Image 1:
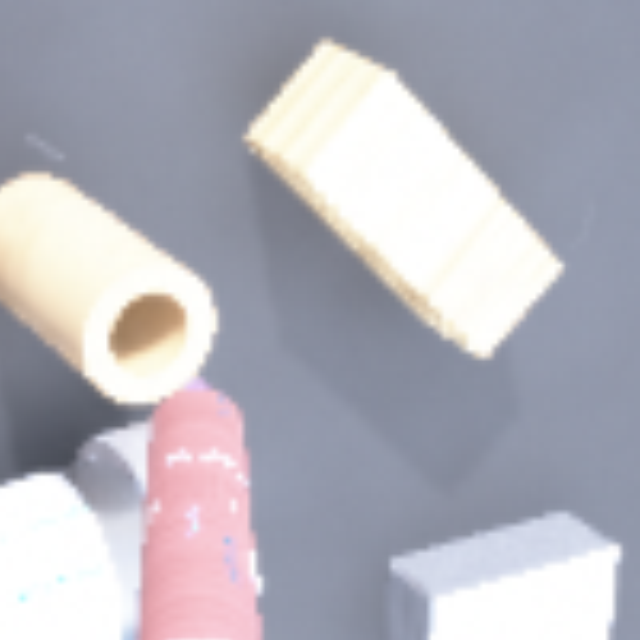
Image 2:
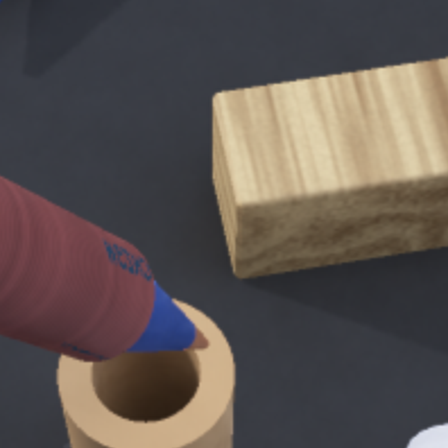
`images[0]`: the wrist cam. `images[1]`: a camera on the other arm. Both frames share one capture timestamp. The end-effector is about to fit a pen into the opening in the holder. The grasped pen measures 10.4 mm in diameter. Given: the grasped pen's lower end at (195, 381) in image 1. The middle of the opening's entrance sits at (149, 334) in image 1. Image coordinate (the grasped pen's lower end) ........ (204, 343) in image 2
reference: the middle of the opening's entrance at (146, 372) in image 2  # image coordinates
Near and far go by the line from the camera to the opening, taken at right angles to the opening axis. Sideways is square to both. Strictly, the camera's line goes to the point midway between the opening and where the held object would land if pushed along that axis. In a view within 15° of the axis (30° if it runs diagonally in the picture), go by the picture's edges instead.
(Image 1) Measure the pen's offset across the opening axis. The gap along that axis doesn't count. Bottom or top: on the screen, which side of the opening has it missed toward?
bottom

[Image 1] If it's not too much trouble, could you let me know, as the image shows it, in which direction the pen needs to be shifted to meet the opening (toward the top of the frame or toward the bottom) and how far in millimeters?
Toward the top of the frame, 1 mm

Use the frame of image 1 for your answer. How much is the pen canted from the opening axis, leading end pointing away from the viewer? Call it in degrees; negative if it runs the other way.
+26.9

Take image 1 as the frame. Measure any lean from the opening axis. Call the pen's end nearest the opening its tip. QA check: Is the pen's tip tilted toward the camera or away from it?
The tip is tilted 26.9° away from the camera.

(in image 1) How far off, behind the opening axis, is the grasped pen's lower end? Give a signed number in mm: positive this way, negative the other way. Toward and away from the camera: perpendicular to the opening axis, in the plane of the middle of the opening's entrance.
+6

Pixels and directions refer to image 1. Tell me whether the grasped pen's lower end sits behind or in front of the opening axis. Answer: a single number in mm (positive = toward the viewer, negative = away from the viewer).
-6
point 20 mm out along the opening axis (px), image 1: (228, 397)
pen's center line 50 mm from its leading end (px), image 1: (196, 512)
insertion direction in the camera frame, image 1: [-0.49, -0.46, 0.74]
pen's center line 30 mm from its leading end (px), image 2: (46, 277)
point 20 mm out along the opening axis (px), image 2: (136, 265)
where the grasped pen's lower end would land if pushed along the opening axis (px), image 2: (204, 370)
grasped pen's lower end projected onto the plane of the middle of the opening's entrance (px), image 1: (175, 364)

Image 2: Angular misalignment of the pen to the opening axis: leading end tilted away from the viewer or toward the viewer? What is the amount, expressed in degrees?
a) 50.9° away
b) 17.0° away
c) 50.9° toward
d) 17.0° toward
b

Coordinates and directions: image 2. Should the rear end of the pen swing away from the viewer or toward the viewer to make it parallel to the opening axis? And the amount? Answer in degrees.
away, 17.0°
